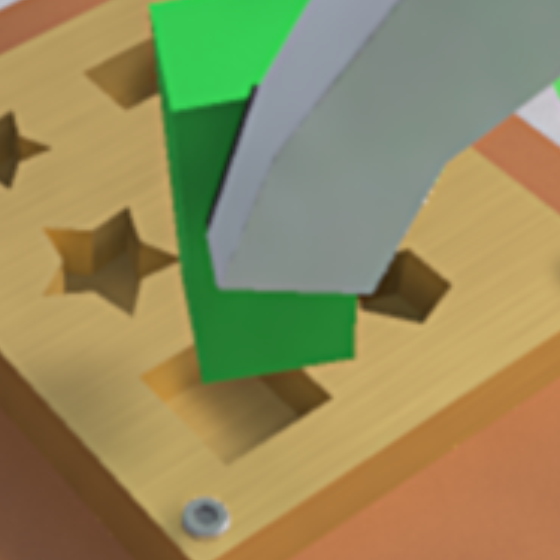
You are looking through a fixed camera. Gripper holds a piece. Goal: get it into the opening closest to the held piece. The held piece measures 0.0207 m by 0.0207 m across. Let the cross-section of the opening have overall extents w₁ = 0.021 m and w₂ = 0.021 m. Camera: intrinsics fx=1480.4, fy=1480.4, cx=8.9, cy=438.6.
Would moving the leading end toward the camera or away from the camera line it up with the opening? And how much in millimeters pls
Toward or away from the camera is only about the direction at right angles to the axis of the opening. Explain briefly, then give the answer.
Leading end at (265, 317), opening at (235, 387)
Gap along the axis ≈ 21.3 mm
Pushed straight in, it lands at (251, 408)
Its miss has a component of 18.8 px toward the camera
Scale that way ≈ 5.24 px/mm
Offset = 18.8 / 5.24 = 3.6 mm
Answer: 3.6 mm away

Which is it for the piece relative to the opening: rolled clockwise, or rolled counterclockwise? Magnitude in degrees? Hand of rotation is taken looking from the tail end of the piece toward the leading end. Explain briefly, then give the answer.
Across its leading end, its midline runs from (191, 329) to (340, 304)
Matched to the opening, that would run from (207, 355) to (321, 279)
So it's rolled about 31° clockwise
Answer: 31° clockwise

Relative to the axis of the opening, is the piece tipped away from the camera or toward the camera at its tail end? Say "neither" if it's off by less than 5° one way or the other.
neither

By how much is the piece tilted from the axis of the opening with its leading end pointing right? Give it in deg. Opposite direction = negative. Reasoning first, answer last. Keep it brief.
Leading end at (265, 317)
30 mm back along its center line: (255, 150)
If it were straight, that would be at (289, 159)
The difference has a component of 35.0 px left
At about 8.2 px/mm, that's 35.0 / 8.2 = 4.3 mm
Its tail end leans asin(4.3 / 30) = 8° that way, so its leading end points right
Answer: 8

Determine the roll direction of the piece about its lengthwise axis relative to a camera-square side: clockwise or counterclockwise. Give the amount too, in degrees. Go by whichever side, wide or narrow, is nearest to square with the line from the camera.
8° counterclockwise

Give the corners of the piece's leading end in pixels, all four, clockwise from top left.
(181, 278), (325, 253), (356, 359), (202, 384)

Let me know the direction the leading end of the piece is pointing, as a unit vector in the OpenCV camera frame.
[0.17, 0.62, 0.76]

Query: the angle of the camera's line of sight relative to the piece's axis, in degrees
43

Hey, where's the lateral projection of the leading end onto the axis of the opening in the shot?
(248, 295)
